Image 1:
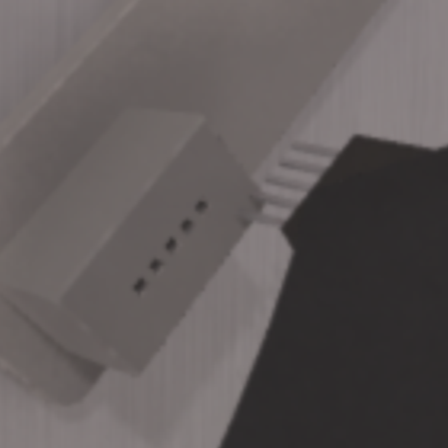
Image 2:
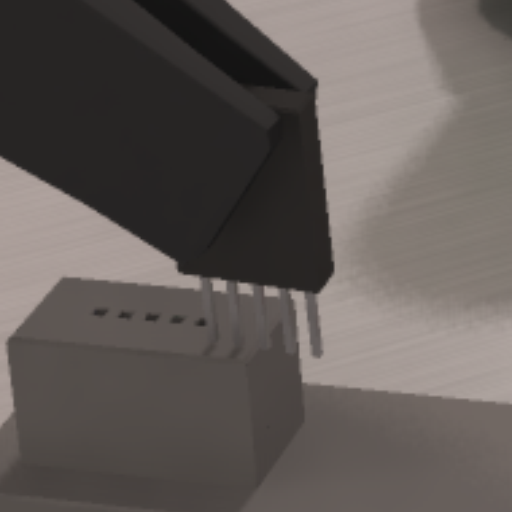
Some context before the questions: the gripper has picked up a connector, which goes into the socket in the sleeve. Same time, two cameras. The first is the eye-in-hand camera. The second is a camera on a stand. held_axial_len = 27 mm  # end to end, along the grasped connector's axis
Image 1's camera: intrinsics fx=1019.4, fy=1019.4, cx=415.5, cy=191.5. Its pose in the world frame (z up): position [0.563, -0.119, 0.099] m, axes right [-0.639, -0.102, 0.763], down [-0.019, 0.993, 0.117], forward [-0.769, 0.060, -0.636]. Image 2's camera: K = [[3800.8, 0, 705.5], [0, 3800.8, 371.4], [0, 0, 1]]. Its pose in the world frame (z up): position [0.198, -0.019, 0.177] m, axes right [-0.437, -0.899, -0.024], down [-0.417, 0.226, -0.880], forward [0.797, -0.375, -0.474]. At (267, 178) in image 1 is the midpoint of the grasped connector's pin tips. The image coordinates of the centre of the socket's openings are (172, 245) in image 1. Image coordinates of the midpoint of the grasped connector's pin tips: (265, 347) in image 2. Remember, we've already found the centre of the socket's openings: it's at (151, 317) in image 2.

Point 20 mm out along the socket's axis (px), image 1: (314, 280)
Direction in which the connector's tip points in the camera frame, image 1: [-0.81, -0.18, 0.56]
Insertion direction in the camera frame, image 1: [-0.76, -0.12, 0.64]
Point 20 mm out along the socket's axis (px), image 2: (130, 119)
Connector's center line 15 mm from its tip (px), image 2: (247, 206)
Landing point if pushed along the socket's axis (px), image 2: (265, 350)
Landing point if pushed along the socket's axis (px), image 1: (265, 177)

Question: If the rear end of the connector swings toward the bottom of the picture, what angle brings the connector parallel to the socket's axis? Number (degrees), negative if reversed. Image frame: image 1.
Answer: -3

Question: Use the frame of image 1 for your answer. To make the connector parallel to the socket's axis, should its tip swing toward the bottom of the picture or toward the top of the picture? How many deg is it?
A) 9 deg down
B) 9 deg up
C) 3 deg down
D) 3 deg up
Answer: C

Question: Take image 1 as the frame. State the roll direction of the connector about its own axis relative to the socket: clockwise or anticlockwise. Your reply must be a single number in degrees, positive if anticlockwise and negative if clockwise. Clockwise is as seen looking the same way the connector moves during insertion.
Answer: -4

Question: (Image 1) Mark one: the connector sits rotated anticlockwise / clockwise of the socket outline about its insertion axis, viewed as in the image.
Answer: clockwise

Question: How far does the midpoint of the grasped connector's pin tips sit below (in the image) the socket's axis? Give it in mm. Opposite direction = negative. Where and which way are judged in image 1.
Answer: -8.7

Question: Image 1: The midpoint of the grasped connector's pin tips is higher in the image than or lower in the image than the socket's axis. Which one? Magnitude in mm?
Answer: Higher, 8.7 mm

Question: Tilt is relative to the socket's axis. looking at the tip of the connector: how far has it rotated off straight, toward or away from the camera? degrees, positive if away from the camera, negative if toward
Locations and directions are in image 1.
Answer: -5°

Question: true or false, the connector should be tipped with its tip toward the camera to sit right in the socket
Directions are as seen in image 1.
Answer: false

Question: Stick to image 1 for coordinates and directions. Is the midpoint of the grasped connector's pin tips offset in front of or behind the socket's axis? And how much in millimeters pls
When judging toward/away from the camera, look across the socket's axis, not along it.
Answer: Behind, 10.1 mm

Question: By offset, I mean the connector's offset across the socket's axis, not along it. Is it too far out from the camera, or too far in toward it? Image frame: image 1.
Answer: Too far out from the camera, 10.1 mm.

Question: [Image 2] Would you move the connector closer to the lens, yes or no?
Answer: No

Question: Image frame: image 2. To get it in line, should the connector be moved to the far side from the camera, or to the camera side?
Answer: To the far side from the camera, 8.7 mm.
